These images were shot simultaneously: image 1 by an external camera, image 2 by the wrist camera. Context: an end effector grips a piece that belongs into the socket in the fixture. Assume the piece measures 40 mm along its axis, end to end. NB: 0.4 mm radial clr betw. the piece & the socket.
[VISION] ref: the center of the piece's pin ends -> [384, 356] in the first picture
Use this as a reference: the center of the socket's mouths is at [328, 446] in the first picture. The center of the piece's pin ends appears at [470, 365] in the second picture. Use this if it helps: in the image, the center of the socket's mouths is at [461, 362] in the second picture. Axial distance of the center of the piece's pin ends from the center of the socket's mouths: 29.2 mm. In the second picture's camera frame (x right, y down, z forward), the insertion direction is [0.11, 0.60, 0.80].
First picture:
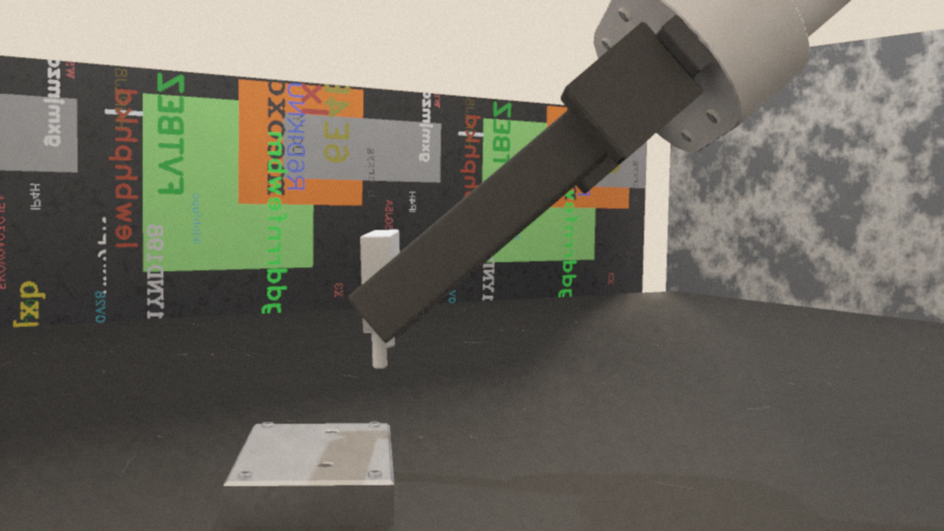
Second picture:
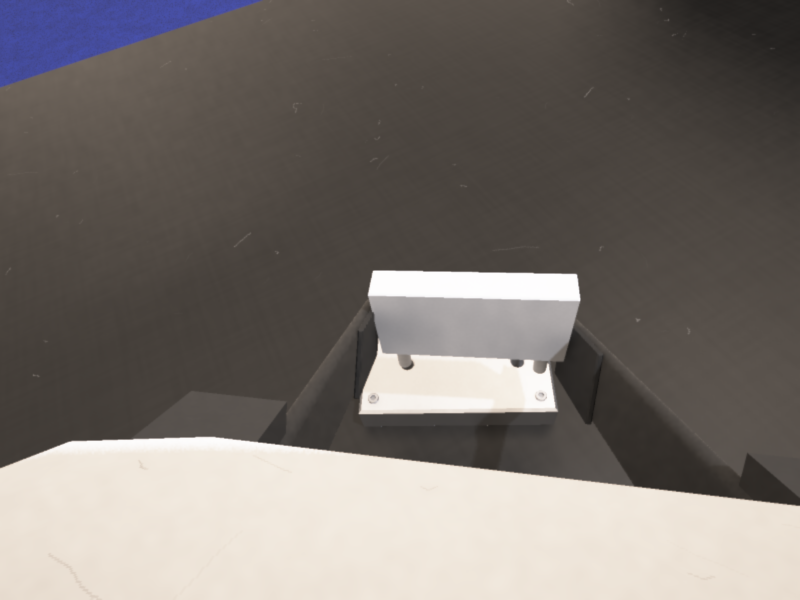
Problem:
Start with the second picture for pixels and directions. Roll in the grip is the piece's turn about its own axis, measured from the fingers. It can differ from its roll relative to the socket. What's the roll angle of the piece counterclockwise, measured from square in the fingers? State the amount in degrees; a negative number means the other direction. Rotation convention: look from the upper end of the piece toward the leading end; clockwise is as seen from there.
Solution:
0

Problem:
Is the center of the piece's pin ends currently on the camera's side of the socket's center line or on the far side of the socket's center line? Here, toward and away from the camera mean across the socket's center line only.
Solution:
Camera's side

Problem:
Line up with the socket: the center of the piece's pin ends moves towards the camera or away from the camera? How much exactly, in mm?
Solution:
Away, 17.8 mm

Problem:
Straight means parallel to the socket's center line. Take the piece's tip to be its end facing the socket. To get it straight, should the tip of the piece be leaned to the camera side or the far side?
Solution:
Lean it 2° to the far side.

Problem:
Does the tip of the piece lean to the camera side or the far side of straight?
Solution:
It leans to the camera side, by 2°.

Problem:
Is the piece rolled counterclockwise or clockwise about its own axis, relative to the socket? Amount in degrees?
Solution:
Clockwise, 5 degrees

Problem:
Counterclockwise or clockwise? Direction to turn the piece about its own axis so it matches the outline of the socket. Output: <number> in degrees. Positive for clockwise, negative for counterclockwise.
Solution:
-5
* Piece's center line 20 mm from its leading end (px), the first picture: [382, 295]
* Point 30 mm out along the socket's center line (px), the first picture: [329, 355]
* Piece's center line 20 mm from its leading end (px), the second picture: [470, 329]
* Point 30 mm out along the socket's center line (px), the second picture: [460, 319]
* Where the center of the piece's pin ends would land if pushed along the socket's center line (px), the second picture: [470, 404]
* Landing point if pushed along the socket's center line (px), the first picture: [383, 444]
